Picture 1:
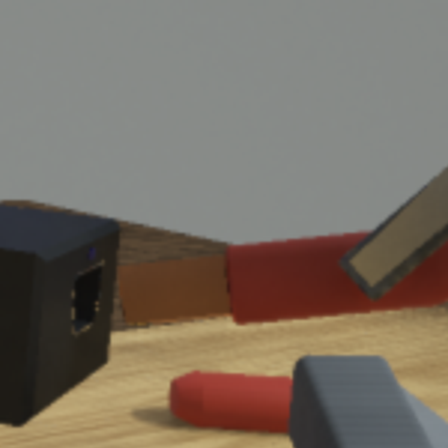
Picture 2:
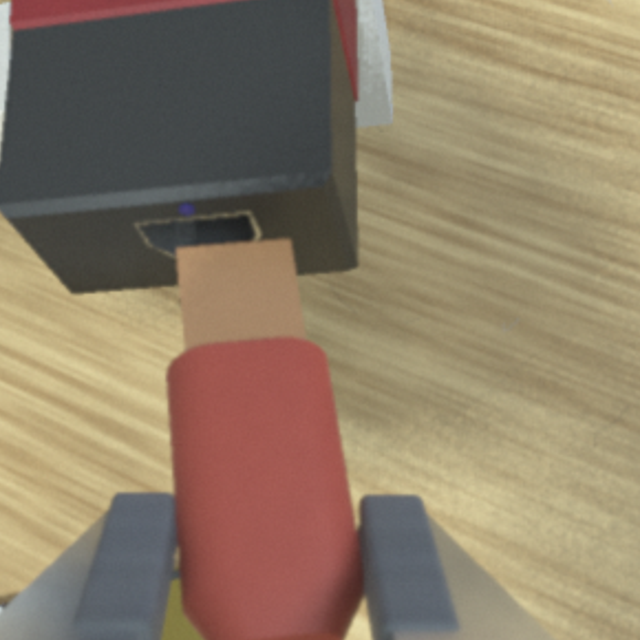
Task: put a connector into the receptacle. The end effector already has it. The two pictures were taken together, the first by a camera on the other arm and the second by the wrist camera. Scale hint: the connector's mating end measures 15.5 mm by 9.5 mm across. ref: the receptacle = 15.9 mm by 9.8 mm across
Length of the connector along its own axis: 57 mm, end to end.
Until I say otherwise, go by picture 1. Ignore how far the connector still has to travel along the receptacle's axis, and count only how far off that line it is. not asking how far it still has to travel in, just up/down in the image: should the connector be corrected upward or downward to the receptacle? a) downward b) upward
a
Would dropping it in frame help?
Yes
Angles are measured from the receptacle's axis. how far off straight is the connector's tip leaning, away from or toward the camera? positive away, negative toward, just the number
-7°
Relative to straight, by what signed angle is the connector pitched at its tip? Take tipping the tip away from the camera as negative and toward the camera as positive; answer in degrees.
+7°
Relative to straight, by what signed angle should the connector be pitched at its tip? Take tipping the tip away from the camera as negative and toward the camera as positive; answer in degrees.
-7°
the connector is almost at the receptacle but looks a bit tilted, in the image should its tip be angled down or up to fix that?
its tip should be angled up.
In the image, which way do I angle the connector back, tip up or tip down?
Tip up
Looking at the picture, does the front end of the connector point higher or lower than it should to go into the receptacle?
lower
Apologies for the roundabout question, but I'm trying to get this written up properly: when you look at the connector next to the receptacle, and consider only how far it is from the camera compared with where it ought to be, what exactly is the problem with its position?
It's too far from the camera
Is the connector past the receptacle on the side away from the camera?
Yes
